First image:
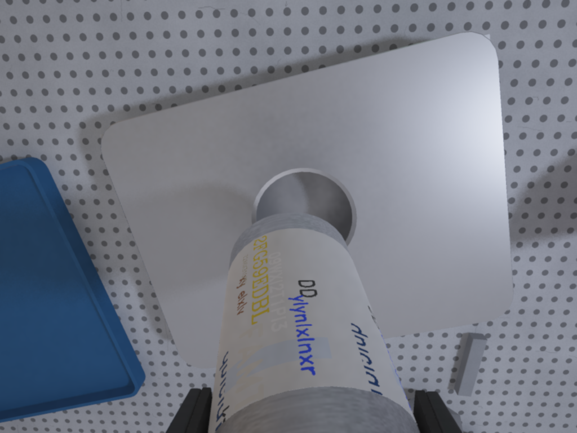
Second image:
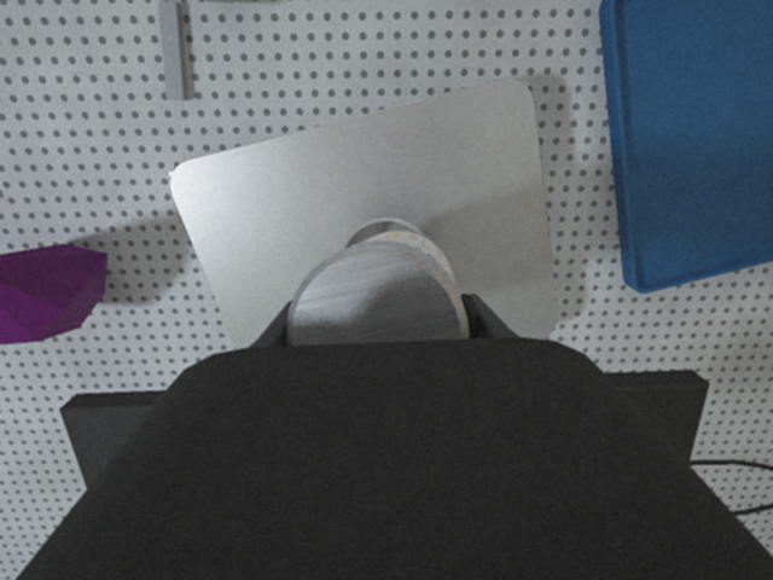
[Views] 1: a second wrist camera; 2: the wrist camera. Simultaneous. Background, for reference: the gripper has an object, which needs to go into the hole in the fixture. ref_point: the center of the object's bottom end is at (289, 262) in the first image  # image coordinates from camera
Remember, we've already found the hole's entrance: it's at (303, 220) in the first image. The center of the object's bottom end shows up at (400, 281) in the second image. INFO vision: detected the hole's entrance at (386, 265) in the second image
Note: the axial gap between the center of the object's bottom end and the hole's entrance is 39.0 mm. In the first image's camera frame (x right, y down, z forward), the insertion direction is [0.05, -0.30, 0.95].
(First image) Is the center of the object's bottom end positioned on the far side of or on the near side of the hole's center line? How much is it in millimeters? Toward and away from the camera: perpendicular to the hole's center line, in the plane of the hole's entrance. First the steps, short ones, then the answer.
The first image: leading end at (289, 262), hole at (303, 220)
The second image: leading end at (400, 281), hole at (386, 265)
Let g be the gap along the axis, d the offset away from the first image's camera, and s the offset to the right in the first image
s ≈ -4.9 mm
In the first image it looks 16.6 mm out along the axis: 0.31 g + 0.95 d + 0.04 s = 16.6
In the second image it looks 7.7 mm out along the axis: 0.3 g - 0.95 d - 0.12 s = 7.7
Solving: g = 39.2 mm, d = 4.9 mm
=> far side, 4.9 mm
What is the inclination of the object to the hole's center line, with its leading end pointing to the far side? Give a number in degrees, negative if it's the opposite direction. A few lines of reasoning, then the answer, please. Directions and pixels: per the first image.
Leading end at (289, 262)
50 mm back along its center line: (302, 369)
If it were straight, that would be at (280, 343)
The difference has a component of 27.5 px to the far side
At about 3.14 px/mm, that's 27.5 / 3.14 = 8.8 mm
Its tail end leans asin(8.8 / 50) = 10° that way, so its leading end points to the near side
=> -10
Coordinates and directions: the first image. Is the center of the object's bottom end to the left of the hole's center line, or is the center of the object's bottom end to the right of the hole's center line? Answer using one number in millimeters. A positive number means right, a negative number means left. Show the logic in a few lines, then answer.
Leading end at (289, 262), hole at (303, 220)
Gap along the axis ≈ 39.0 mm
Pushed straight in, it lands at (293, 228)
Its miss has a component of 9.9 px left
Scale that way ≈ 2.03 px/mm
Offset = 9.9 / 2.03 = 4.9 mm
=> -4.9
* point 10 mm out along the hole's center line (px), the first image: (303, 226)
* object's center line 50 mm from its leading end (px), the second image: (389, 305)
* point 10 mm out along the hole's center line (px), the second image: (387, 271)
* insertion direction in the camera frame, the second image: [-0.02, -0.35, 0.94]
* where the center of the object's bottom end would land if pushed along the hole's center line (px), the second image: (396, 257)
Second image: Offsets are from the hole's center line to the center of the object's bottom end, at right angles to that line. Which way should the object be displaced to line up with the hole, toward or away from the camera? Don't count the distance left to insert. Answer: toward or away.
away
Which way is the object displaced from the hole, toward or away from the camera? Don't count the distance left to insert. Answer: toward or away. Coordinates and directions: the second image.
toward
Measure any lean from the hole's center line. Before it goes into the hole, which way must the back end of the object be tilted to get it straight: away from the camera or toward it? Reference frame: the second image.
The back end must be tilted 11° away from the camera.
